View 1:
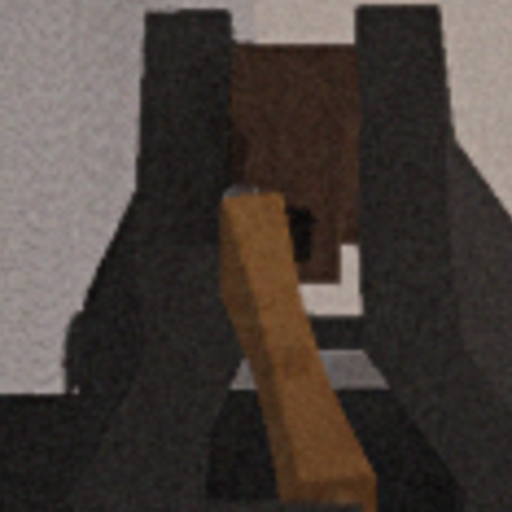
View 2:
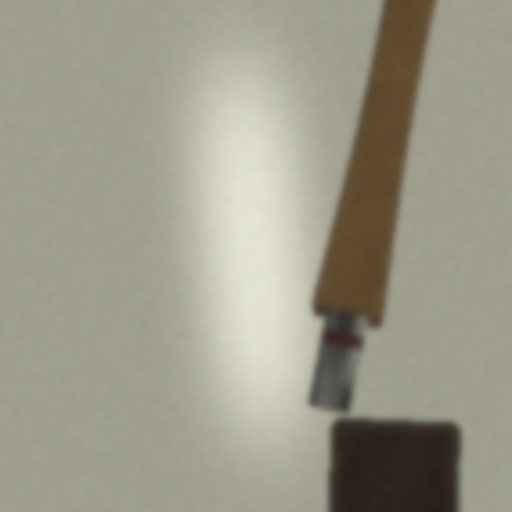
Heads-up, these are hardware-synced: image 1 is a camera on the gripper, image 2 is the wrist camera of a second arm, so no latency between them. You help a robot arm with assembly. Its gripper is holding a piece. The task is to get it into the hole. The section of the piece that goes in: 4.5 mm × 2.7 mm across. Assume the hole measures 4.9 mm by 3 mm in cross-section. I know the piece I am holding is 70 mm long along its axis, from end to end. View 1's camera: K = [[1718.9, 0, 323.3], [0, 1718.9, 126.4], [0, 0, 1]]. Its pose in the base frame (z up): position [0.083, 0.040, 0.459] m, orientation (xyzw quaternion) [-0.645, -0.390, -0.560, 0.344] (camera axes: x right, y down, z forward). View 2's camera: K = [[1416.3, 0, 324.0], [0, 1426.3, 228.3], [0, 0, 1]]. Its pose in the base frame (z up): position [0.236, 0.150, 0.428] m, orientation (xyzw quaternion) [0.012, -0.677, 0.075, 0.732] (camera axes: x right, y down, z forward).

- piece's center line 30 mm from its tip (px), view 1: [307, 446]
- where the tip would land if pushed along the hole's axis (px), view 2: [328, 416]
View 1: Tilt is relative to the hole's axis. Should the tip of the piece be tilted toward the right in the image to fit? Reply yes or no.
yes
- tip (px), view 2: [328, 410]
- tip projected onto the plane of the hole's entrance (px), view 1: [241, 208]
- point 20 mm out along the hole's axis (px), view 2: [405, 92]
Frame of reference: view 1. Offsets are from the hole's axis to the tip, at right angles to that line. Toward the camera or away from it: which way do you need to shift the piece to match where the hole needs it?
Away
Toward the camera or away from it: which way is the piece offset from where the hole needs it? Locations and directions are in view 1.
Toward
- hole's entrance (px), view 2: [393, 419]
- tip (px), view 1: [241, 211]
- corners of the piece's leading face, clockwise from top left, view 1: [223, 185], [258, 183], [258, 236], [223, 238]
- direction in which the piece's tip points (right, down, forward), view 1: [-0.18, -0.43, 0.89]
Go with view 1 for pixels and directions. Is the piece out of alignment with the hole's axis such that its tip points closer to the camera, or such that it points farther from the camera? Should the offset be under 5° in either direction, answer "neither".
neither
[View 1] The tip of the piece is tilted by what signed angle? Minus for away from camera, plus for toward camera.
-2°
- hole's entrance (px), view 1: [293, 235]
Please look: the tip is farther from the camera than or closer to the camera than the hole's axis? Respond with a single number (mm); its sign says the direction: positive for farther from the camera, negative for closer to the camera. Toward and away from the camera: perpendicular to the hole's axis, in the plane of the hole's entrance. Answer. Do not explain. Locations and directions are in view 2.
2.3
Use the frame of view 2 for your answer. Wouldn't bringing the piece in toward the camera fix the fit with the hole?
Yes
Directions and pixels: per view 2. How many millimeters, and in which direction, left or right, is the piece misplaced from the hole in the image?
4.0 mm, left
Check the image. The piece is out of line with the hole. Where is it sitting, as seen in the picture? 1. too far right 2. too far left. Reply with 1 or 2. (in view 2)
2
